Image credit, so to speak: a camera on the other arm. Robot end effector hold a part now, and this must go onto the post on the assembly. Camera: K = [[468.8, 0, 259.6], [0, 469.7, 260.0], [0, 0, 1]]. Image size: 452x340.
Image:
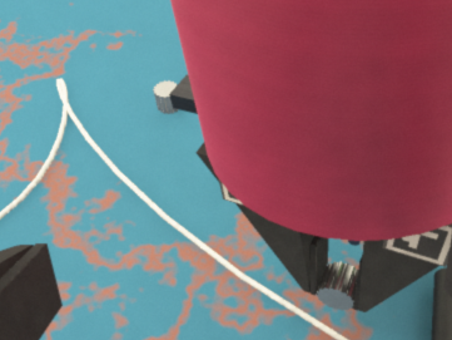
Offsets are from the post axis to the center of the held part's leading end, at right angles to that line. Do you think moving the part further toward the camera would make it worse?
No
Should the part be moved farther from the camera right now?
No
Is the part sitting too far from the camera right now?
Yes
